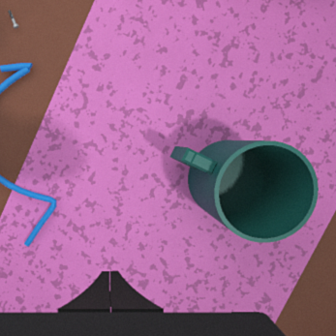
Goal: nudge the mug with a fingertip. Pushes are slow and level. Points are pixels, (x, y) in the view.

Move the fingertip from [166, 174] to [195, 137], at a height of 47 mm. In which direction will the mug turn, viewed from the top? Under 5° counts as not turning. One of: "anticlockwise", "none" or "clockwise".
clockwise
